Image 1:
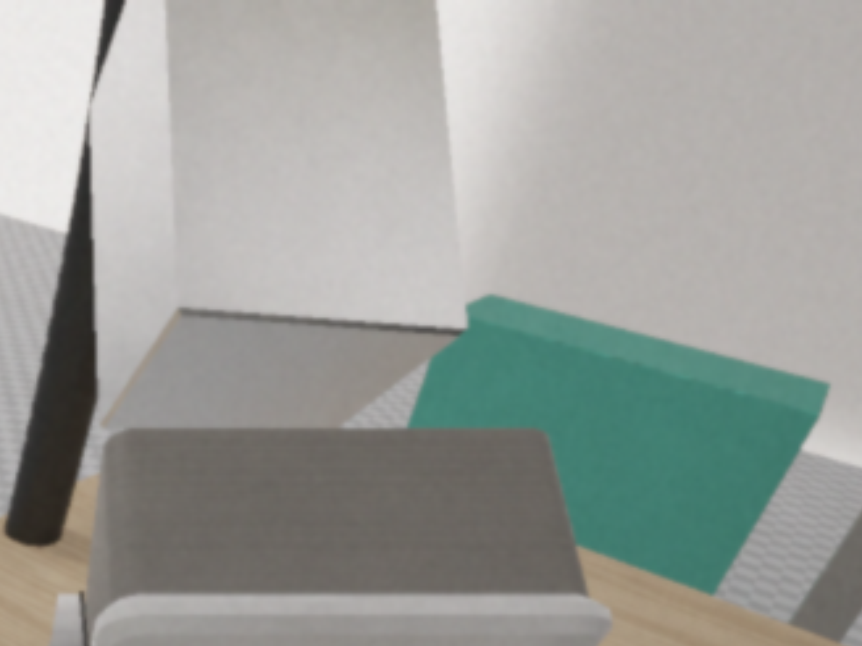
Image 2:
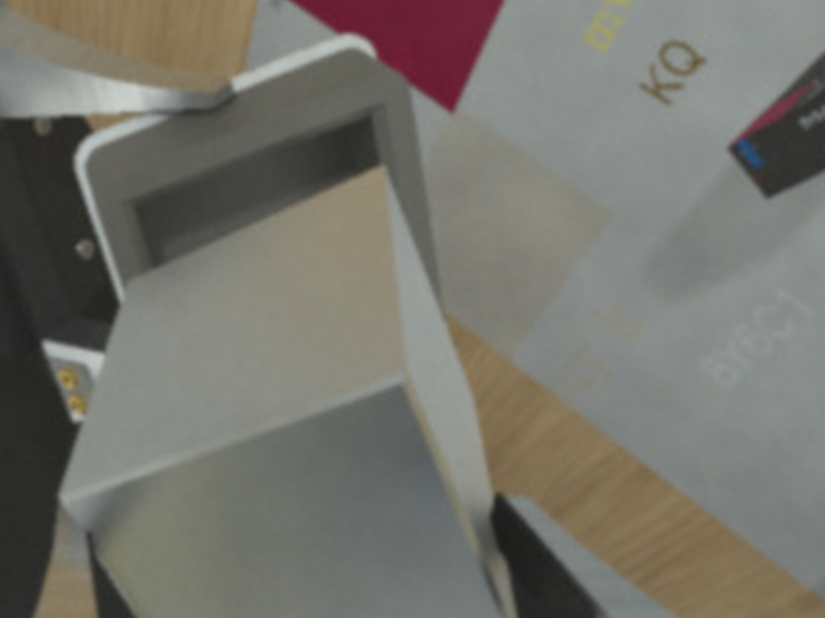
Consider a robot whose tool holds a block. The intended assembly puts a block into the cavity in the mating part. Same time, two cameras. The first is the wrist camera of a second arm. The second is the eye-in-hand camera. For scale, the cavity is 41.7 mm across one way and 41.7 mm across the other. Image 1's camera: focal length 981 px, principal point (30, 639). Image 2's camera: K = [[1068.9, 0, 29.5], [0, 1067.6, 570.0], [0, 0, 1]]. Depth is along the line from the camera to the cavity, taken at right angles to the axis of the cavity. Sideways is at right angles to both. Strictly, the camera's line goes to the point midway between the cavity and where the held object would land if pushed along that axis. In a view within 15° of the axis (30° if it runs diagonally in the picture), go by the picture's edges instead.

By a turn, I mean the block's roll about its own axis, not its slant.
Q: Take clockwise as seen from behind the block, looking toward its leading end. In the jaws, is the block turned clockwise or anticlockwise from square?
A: anticlockwise
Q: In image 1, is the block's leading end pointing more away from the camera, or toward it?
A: toward
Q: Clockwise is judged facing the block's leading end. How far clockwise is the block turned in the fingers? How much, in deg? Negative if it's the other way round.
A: +31.0
